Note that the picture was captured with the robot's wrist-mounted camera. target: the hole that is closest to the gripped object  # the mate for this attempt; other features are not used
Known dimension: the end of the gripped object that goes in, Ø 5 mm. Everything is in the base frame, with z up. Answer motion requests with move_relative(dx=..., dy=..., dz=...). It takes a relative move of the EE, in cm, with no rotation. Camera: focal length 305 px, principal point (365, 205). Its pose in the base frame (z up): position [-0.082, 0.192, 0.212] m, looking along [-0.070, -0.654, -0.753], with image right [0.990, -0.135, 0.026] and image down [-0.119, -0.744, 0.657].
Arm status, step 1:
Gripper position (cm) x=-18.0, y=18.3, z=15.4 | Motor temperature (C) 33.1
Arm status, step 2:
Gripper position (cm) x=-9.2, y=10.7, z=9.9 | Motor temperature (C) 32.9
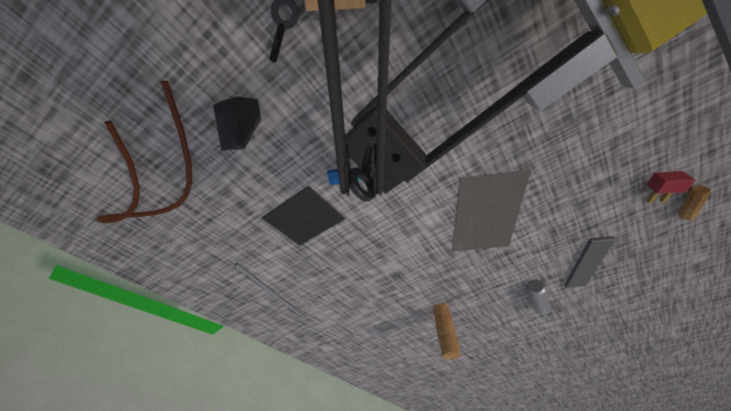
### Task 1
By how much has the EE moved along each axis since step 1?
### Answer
x=8.8, y=-7.6, z=-5.5
